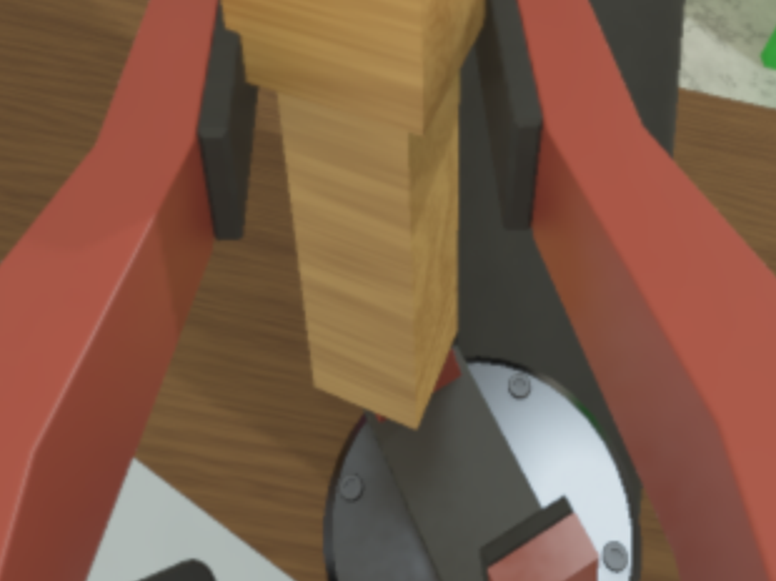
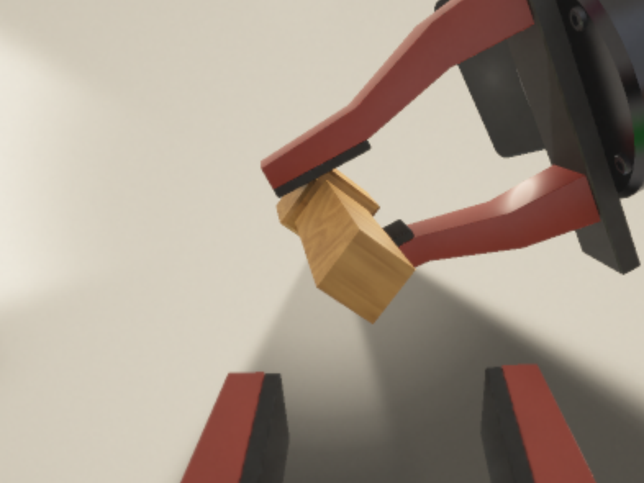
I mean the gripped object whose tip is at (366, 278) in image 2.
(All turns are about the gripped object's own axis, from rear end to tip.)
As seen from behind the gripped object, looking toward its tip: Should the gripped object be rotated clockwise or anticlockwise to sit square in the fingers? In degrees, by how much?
26° anticlockwise

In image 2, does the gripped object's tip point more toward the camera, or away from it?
Toward

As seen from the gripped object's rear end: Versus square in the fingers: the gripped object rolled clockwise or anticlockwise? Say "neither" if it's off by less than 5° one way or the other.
Clockwise
